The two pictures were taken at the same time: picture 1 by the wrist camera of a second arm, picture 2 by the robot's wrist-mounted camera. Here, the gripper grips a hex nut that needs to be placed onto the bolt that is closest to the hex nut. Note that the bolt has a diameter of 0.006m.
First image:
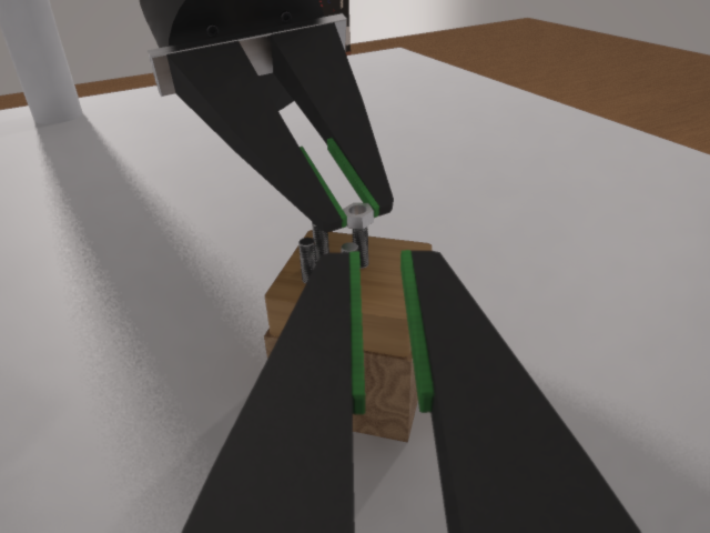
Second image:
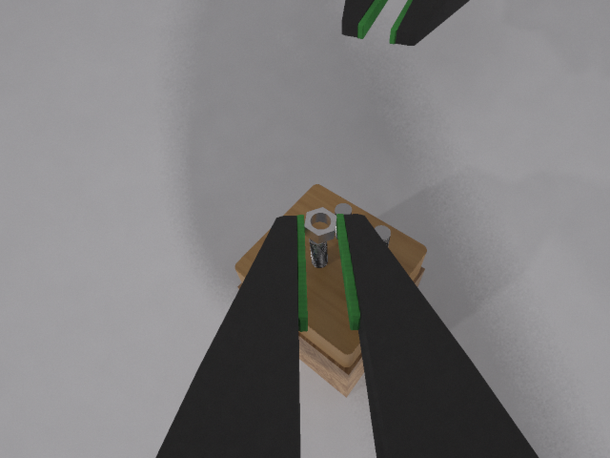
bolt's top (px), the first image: (359, 226)
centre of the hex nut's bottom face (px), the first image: (359, 222)
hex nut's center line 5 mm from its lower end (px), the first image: (357, 210)
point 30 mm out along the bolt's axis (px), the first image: (357, 147)
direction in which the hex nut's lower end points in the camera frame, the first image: [0.09, 0.79, 0.60]
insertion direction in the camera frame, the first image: [0.02, 0.82, 0.57]
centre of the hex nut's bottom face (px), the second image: (320, 230)
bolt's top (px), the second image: (317, 237)
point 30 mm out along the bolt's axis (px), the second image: (313, 177)
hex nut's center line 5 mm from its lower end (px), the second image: (320, 221)
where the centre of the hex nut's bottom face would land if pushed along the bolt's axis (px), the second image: (320, 234)
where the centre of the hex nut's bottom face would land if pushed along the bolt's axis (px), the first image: (359, 228)

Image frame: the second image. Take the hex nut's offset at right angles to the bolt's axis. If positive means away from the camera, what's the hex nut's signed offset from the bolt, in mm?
+1.1 mm

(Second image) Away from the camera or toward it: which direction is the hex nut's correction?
Toward the camera.
